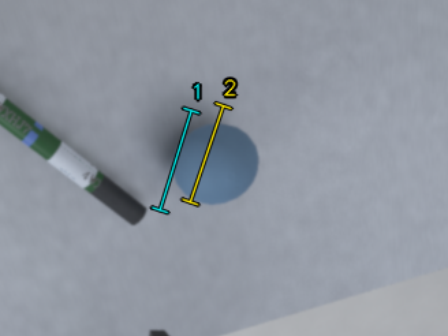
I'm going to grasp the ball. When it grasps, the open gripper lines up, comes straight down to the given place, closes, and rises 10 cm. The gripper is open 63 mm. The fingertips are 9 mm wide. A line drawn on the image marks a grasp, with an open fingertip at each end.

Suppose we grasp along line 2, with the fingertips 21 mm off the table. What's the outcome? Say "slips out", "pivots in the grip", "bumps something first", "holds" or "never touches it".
holds
